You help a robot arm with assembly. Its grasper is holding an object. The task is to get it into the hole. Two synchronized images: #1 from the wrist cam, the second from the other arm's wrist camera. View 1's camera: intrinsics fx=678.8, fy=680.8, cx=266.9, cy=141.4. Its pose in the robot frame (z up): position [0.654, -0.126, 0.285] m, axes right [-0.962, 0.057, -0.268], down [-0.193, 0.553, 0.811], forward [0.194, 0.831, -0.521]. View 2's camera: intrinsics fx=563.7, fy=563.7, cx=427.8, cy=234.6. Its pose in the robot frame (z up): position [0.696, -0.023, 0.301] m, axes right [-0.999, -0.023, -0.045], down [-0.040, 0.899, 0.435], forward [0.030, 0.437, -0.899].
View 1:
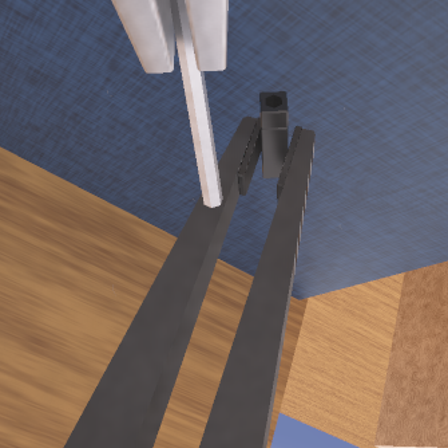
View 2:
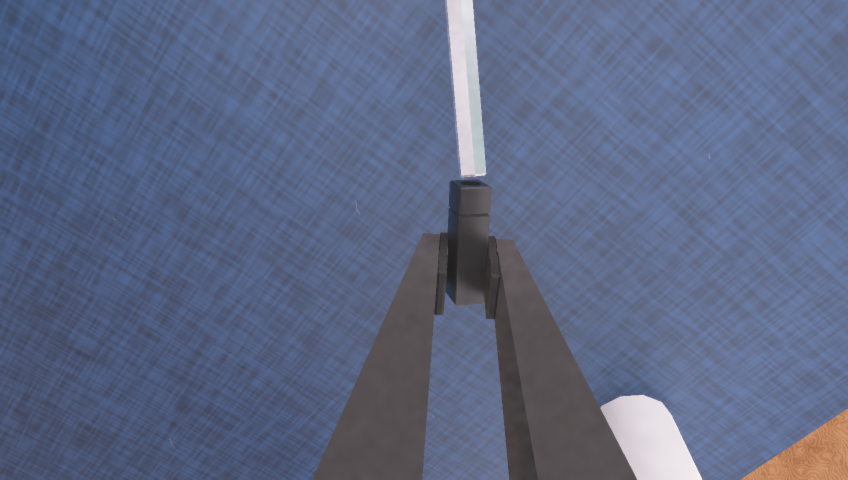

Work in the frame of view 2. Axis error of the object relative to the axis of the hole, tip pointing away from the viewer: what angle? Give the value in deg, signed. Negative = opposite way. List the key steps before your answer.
If it were straight, the object would be seen about 79° from end-on
It's seen about 91° from end-on
Its tail end leans 91 - 79 = 12° away from the viewer, so its tip points toward the viewer
=> -12

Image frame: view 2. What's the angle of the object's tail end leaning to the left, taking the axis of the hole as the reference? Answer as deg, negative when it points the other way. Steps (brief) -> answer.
Tip at (472, 176)
20 mm back along its center line: (461, 40)
If it were straight, that would be at (480, 35)
The difference has a component of 18.7 px to the left
At about 6.97 px/mm, that's 18.7 / 6.97 = 2.7 mm
Its tail end leans asin(2.7 / 20) = 8° that way, so its tip points to the right
=> +8

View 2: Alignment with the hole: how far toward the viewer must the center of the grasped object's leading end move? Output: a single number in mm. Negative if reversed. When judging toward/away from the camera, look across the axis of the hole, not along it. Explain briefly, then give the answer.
View 2: tip at (472, 176), hole at (470, 183)
View 1: tip at (213, 202), hole at (273, 101)
Let g be the gap along the axis, d the offset away from view 2's camera, and s the offset to the right in view 2
s ≈ 0.4 mm
In view 2 it looks 1.1 mm out along the axis: 0.98 g + 0.21 d = 1.1
In view 1 it looks -22.2 mm out along the axis: 0.71 g + 0.67 d - 0.22 s = -22.2
Solving: g = 10.6 mm, d = -44.2 mm
=> -44.2

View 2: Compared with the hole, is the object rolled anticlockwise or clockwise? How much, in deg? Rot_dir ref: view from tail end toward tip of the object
11° clockwise
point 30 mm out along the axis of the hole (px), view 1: (272, 12)
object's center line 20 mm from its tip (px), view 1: (201, 127)
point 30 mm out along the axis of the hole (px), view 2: (477, 46)
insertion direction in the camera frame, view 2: [-0.03, 0.95, 0.30]
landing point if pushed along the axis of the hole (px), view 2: (469, 242)
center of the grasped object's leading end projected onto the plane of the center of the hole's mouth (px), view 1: (217, 229)

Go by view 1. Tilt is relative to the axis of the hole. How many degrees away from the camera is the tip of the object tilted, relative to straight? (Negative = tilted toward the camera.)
-14°

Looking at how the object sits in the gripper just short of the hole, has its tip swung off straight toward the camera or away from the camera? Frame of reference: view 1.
Its tip has swung 14° toward the camera.
